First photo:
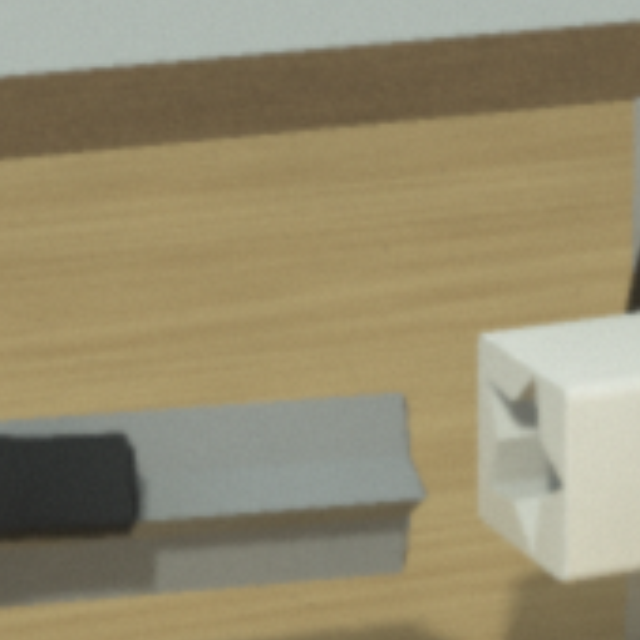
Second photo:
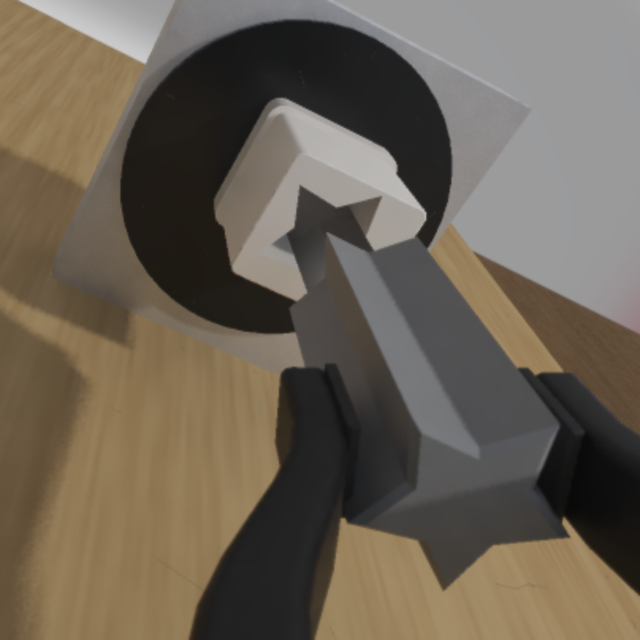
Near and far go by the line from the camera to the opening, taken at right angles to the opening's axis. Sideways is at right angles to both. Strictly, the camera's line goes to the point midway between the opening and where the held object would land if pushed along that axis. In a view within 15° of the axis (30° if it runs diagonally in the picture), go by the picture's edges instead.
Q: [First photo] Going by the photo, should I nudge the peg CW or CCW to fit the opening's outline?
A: Nudge it 6° CW.

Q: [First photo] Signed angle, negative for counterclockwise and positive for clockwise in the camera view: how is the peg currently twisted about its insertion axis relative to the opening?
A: -6°

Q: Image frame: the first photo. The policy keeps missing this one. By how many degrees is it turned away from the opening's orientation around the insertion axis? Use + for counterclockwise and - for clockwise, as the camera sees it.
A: 6°

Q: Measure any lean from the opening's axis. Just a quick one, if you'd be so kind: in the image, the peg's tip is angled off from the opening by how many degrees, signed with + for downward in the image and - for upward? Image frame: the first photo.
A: +4°

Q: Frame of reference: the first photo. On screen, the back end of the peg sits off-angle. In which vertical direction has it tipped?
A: Up

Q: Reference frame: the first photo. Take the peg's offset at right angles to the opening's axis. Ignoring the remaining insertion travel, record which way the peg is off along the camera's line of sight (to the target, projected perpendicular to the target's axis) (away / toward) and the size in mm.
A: Toward, 4 mm

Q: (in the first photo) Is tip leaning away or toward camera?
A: toward

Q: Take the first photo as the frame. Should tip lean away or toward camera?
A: away

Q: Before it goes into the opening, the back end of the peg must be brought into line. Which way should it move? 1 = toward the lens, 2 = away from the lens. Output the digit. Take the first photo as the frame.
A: 1
